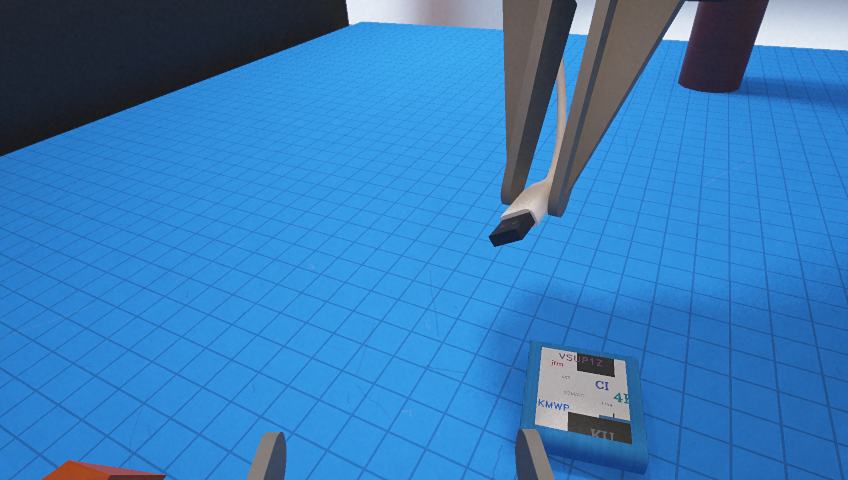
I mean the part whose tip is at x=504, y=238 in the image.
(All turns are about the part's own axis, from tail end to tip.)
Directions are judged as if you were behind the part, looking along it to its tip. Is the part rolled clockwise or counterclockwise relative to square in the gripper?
clockwise
